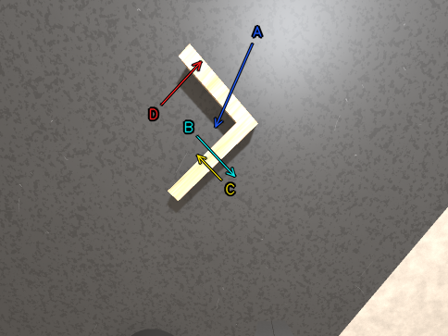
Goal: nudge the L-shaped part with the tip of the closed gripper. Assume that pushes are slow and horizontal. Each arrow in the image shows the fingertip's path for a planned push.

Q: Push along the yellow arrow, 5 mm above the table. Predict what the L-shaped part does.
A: It slides, and turns clockwise by about 20° (seen from above).
